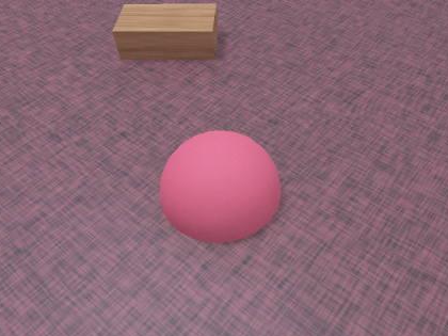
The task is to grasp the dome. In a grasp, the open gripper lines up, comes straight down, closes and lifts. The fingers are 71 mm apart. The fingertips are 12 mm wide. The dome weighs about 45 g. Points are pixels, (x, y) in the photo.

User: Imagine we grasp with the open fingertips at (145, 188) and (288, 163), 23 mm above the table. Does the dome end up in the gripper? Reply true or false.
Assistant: false
